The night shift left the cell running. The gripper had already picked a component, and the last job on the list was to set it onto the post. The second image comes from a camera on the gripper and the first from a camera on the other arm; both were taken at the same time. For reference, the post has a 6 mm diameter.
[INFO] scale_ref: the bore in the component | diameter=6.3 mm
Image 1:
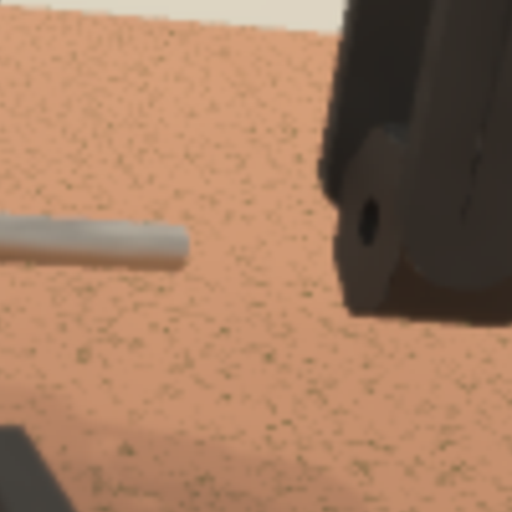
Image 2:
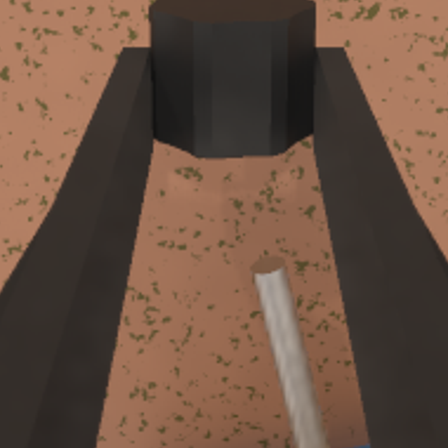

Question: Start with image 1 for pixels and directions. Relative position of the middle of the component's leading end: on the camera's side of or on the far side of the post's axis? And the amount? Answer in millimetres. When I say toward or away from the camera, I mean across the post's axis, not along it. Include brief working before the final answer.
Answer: Image 1: leading end at (369, 222), post at (177, 248)
Image 2: leading end at (232, 129), post at (267, 265)
Let g be the gap along the axis, d the offset away from image 1's camera, and s the offset downward in image 1
s ≈ -4.8 mm
In image 1 it looks 23.4 mm out along the axis: 0.87 g - 0.49 d - 0.01 s = 23.4
In image 2 it looks -0.3 mm across the axis (right is positive): -0.95 d + 0.32 s = -0.3
Solving: g = 26.1 mm, d = -1.3 mm
=> camera's side, 1.3 mm
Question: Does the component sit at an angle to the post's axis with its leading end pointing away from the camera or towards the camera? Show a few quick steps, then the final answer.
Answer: Leading end at (369, 222)
10 mm back along its center line: (445, 228)
If it were straight, that would be at (436, 226)
The difference has a component of 11.2 px towards the camera
At about 4.9 px/mm, that's 11.2 / 4.9 = 2.3 mm
Its tail end leans asin(2.3 / 10) = 13° that way, so its leading end points away from the camera
=> away
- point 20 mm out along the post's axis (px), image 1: (317, 257)
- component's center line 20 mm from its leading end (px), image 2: (232, 3)
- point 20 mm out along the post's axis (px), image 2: (240, 154)
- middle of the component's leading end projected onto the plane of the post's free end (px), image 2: (269, 279)
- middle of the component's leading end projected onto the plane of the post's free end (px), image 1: (185, 210)
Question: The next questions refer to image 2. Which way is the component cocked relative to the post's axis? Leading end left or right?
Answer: left
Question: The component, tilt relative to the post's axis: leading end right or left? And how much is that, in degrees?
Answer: left, 13°
